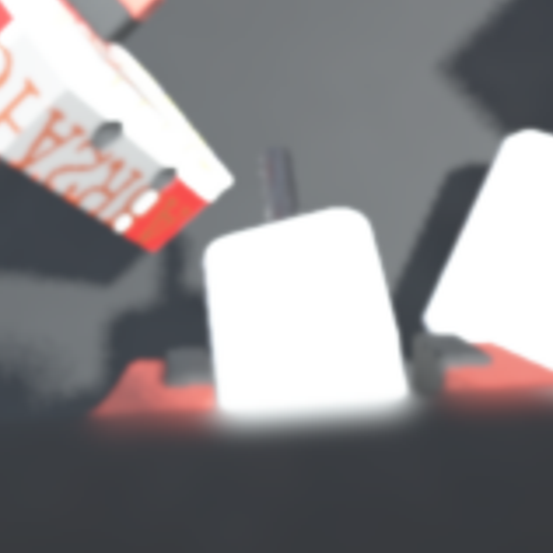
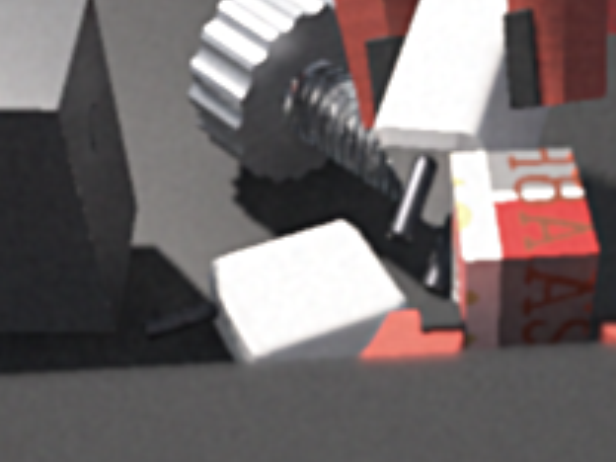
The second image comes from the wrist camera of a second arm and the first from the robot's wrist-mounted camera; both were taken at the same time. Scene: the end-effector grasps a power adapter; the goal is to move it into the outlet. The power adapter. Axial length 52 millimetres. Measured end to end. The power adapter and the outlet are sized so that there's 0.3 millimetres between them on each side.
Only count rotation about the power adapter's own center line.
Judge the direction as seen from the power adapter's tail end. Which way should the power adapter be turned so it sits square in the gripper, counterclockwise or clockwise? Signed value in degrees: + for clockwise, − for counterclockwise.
15.0
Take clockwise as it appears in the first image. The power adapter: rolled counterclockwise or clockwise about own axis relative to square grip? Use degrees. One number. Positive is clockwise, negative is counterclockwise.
-15.0
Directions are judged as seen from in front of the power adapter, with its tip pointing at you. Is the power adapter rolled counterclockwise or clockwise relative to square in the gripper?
Clockwise
